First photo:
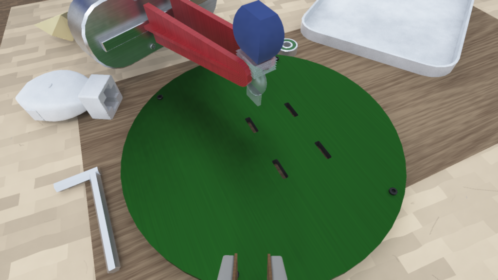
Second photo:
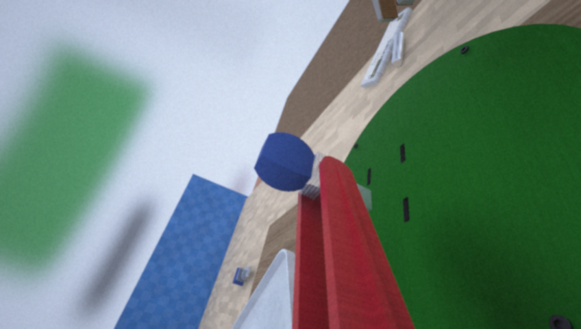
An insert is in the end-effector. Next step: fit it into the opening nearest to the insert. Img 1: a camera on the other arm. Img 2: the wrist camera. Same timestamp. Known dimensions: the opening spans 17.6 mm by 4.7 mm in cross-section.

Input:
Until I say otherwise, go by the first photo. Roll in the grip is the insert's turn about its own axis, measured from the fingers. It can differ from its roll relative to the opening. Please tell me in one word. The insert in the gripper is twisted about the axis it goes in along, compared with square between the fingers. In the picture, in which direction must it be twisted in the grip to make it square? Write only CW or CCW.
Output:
CCW
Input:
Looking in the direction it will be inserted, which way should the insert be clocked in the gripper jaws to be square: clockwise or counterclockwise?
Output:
Counterclockwise
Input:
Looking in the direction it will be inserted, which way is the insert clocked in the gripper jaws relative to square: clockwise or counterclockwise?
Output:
Clockwise
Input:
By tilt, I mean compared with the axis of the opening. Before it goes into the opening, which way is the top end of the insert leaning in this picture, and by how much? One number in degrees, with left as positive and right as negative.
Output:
-3°
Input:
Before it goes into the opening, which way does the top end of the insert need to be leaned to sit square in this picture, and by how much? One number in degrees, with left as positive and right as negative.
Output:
3°
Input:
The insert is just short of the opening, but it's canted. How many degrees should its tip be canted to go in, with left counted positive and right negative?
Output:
-3°
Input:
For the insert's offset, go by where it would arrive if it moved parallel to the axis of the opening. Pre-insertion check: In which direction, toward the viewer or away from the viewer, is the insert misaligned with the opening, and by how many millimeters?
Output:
Away from the viewer, 4.3 mm
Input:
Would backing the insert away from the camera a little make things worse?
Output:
Yes
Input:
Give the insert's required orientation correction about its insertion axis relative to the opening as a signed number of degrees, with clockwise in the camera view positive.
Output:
9°
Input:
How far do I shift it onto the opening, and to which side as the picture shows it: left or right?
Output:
1.7 mm to the left
